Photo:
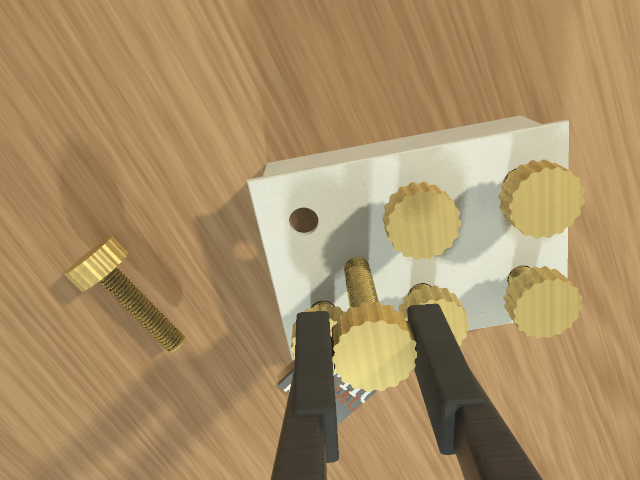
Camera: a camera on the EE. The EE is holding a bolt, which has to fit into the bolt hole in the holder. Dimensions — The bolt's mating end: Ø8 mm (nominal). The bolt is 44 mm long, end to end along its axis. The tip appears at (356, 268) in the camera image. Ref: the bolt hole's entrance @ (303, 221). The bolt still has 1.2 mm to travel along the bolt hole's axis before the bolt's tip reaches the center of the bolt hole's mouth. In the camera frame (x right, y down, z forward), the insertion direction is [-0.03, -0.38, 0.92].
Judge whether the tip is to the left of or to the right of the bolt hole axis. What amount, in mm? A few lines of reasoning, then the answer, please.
Tip at (356, 268), bolt hole at (303, 221)
Gap along the axis ≈ 1.2 mm
Pushed straight in, it lands at (356, 266)
Its miss has a component of 47.7 px right
Scale that way ≈ 3.34 px/mm
Offset = 47.7 / 3.34 = 14.3 mm
Answer: 14.3 mm right

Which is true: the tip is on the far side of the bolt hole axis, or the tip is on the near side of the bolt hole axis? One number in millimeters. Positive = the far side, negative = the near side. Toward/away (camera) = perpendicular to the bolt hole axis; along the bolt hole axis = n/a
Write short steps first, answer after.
Tip at (356, 268), bolt hole at (303, 221)
Gap along the axis ≈ 1.2 mm
Pushed straight in, it lands at (356, 266)
Its miss has a component of 49.9 px to the far side
Scale that way ≈ 3.05 px/mm
Offset = 49.9 / 3.05 = 16.4 mm
Answer: 16.4
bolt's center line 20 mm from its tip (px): (363, 301)
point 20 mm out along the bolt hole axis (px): (303, 249)
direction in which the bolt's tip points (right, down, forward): [-0.03, -0.38, 0.92]
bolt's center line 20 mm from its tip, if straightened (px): (363, 301)
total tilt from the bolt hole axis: 0 degrees
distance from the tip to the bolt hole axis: 21.7 mm
